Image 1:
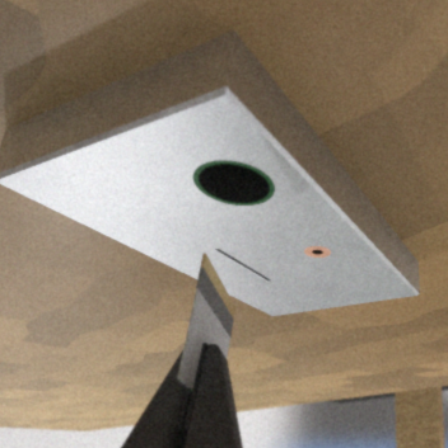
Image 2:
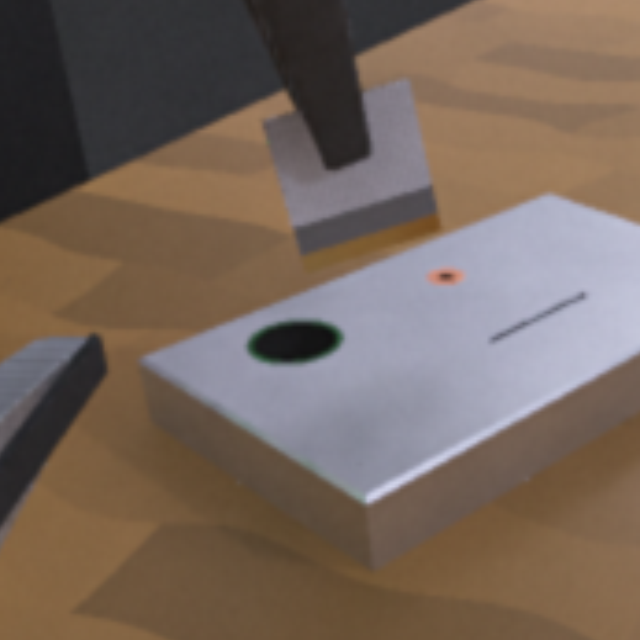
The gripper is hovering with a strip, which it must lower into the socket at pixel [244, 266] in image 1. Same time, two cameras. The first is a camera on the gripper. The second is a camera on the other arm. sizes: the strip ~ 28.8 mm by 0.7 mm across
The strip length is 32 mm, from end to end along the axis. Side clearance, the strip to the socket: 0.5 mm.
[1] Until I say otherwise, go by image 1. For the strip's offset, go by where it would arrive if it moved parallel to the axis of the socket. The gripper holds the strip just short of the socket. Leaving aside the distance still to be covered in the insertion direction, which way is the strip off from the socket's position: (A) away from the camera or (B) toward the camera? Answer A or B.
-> B
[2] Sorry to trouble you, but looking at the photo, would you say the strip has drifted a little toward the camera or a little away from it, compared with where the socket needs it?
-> toward
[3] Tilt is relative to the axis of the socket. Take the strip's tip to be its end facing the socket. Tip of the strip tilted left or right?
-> Right
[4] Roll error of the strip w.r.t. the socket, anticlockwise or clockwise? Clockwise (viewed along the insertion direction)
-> clockwise
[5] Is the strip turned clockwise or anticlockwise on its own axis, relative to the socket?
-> clockwise
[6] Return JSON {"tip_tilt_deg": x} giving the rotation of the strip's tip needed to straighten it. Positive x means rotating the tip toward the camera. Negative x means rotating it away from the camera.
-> {"tip_tilt_deg": 8.0}
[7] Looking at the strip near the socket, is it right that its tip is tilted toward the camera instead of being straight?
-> No
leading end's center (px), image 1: (221, 283)
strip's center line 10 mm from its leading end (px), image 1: (215, 315)
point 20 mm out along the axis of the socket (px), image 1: (239, 319)
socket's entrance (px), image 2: (538, 316)
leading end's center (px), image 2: (374, 251)
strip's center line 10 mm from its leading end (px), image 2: (363, 206)
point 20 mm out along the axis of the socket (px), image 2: (536, 230)
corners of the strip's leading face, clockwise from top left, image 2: (308, 271), (438, 229), (439, 231), (309, 273)
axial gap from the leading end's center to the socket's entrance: 19.9 mm
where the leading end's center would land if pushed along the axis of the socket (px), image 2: (382, 338)
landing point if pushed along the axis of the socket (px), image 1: (228, 218)
